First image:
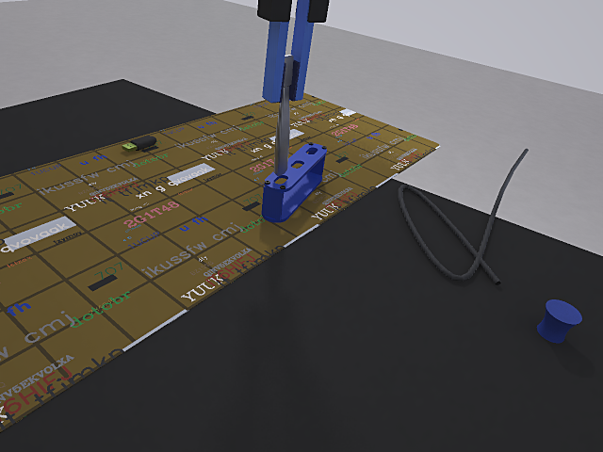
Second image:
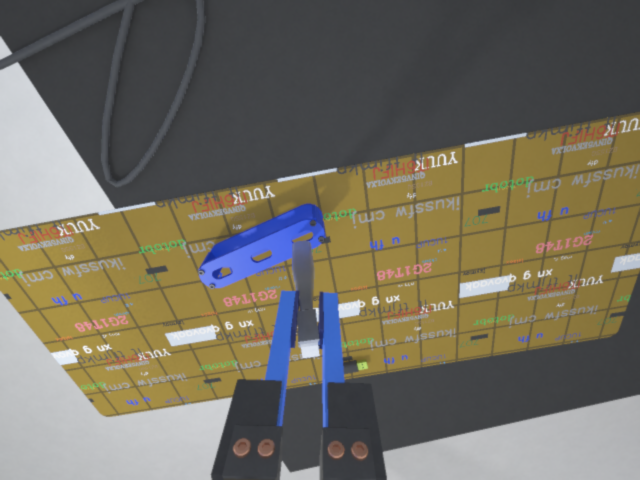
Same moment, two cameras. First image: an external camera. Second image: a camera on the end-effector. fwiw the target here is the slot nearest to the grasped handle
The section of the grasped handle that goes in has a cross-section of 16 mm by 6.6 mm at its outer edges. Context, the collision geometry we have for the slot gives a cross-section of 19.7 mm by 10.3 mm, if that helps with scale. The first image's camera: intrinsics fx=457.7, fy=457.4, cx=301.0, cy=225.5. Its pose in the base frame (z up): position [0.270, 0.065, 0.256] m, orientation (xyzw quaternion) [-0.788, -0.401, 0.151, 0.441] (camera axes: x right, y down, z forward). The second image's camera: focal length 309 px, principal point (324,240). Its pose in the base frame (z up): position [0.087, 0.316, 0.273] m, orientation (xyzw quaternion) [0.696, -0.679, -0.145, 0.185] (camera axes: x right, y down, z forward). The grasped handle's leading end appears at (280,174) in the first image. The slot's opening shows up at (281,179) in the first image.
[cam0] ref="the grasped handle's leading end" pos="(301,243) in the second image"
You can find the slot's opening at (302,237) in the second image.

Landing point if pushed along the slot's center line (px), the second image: (301,240)
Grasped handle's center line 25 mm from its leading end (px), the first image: (281,151)

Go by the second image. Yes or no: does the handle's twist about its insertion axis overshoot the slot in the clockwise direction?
Yes

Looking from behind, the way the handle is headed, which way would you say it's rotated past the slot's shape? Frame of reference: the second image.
Clockwise.
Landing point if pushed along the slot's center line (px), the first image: (280,178)

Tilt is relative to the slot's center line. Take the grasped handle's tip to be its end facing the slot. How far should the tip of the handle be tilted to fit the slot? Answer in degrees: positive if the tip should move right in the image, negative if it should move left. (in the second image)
+3.0°
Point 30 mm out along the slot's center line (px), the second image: (301,255)

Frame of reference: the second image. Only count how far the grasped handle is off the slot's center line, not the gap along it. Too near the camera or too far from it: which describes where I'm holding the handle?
Too far from it.

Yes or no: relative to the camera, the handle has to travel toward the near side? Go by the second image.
Yes
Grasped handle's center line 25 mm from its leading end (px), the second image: (302,258)

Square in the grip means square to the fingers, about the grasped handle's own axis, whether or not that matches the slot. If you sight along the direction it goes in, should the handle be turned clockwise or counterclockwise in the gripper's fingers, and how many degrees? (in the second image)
Clockwise, 8.3 degrees

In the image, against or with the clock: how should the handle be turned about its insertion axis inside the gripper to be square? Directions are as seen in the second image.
with the clock
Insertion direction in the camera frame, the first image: [-0.12, 0.82, 0.56]
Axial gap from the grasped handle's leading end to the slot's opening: 4 mm
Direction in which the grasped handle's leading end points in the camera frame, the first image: [-0.08, 0.80, 0.60]
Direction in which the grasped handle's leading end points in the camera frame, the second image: [-0.10, -0.45, 0.89]

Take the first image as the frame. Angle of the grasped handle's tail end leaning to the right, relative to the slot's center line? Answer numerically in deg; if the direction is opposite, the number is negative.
-2.2

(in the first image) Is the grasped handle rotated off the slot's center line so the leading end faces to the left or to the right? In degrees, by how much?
2.2° right
